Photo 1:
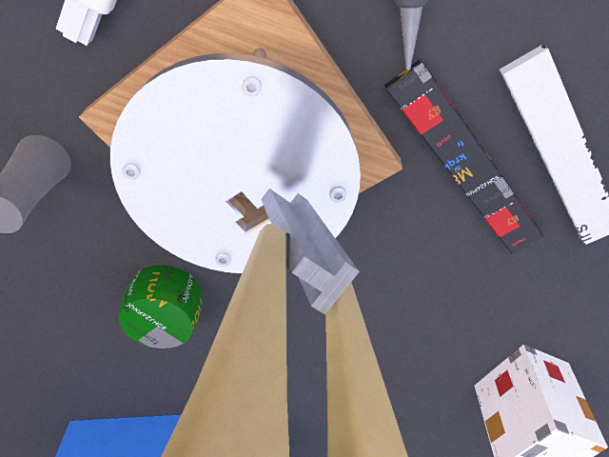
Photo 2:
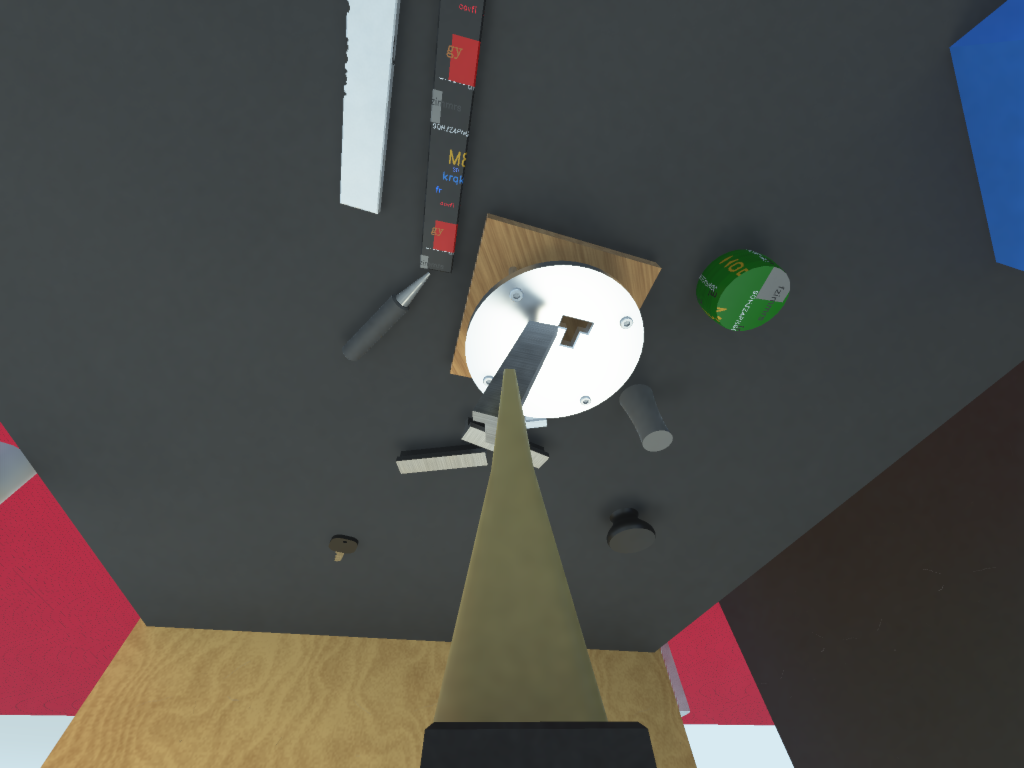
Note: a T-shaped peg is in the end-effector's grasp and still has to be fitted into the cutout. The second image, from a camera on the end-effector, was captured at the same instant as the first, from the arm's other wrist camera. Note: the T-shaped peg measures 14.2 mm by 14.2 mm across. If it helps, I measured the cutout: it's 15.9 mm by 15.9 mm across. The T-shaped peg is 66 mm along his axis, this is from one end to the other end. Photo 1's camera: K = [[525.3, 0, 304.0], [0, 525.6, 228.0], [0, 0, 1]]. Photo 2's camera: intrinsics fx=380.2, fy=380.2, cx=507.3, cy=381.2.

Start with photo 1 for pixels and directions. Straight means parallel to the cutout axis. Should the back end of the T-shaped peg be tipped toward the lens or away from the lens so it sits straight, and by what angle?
Away from the lens, 20°

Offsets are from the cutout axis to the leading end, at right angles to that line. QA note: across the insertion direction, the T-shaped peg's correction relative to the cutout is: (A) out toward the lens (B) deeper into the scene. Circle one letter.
B

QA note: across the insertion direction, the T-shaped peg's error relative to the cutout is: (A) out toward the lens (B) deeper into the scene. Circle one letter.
A

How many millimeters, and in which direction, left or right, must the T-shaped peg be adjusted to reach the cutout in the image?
11.9 mm, left

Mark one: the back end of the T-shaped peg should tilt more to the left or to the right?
left

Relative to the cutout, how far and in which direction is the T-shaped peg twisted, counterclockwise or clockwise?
It's twisted 15° counterclockwise.

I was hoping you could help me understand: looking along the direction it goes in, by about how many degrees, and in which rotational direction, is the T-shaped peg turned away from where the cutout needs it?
15° counterclockwise

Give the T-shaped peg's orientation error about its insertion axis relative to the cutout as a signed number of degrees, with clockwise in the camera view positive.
-15°
